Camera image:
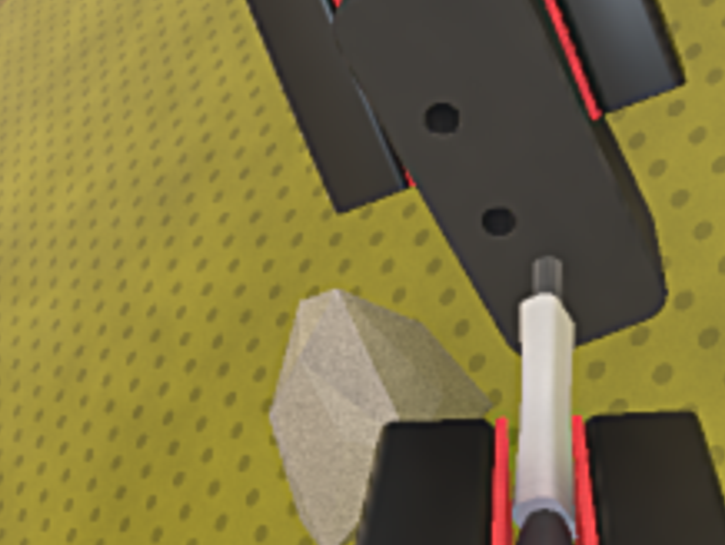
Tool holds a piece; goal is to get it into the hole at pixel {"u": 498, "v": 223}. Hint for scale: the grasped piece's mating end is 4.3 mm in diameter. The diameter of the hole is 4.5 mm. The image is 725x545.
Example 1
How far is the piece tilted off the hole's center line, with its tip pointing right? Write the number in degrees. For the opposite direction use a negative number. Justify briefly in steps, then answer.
Tip at (547, 268)
50 mm back along its center line: (545, 535)
If it were straight, that would be at (558, 524)
The difference has a component of 12.8 px left
At about 9.66 px/mm, that's 12.8 / 9.66 = 1.3 mm
Its tail end leans asin(1.3 / 50) = 1° that way, so its tip points right
Final answer: 1
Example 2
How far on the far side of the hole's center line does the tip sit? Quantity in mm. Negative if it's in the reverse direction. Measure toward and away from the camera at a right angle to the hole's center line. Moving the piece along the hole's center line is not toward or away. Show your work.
Tip at (547, 268), hole at (498, 223)
Gap along the axis ≈ 1.1 mm
Pushed straight in, it lands at (547, 264)
Its miss has a component of 41.7 px away from the camera
Scale that way ≈ 6.26 px/mm
Offset = 41.7 / 6.26 = 6.7 mm
Final answer: 6.7
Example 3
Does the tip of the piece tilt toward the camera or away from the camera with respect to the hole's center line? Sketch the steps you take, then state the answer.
Tip at (547, 268)
50 mm back along its center line: (545, 535)
If it were straight, that would be at (558, 524)
The difference has a component of 11.2 px away from the camera
At about 6.76 px/mm, that's 11.2 / 6.76 = 1.7 mm
Its tail end leans asin(1.7 / 50) = 2° that way, so its tip points toward the camera
Final answer: Toward
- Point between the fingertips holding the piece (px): (542, 490)
